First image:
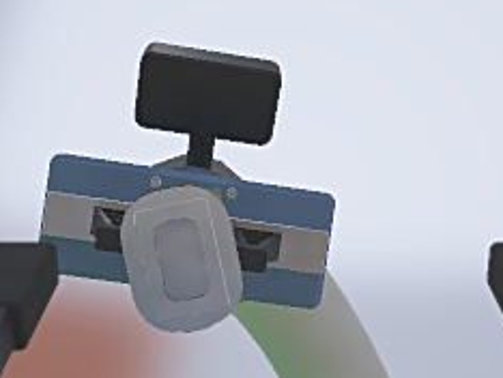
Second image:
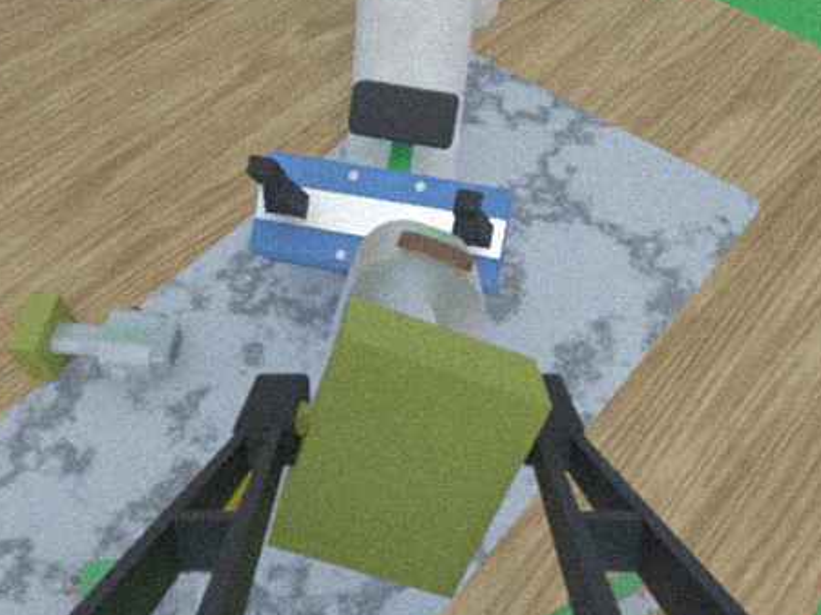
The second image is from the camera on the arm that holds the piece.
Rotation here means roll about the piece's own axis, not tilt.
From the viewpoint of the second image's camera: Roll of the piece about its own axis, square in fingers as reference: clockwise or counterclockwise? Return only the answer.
Clockwise
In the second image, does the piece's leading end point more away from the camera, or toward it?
Away
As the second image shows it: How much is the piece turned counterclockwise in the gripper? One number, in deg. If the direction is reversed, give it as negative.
-20.5
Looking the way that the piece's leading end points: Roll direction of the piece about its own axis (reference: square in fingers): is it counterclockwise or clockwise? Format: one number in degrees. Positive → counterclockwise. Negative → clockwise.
-20.5
